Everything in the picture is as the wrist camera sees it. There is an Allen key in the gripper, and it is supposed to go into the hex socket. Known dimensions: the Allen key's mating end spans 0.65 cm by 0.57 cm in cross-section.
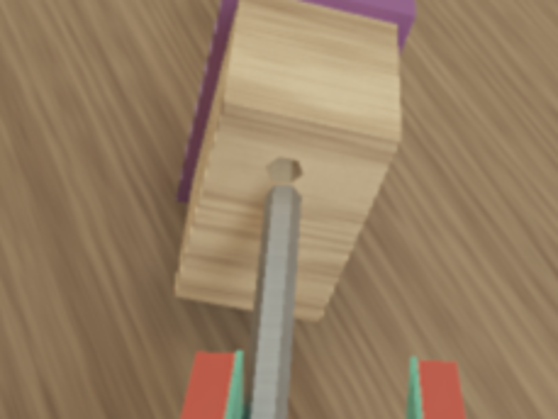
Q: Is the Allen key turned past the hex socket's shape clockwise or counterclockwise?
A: counterclockwise
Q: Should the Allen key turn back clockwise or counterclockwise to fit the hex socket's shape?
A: clockwise
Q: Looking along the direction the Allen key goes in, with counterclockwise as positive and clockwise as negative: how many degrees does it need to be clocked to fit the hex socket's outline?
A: -14°
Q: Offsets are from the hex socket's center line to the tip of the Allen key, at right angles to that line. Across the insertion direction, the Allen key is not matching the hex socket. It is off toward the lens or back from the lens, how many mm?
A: Back from the lens, 1.7 mm.
